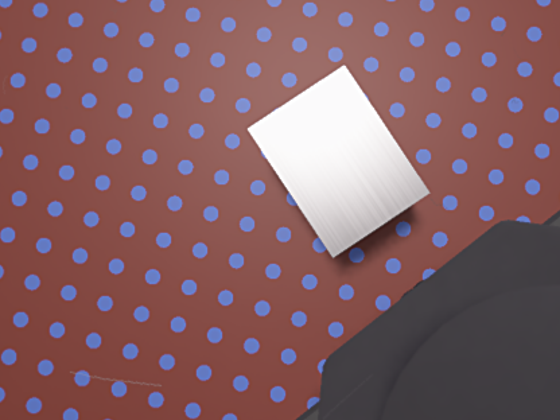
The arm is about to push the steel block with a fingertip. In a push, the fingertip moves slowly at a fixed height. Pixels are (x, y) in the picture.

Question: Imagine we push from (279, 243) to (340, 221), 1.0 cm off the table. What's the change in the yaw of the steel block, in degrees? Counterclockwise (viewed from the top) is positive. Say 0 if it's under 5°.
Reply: 28
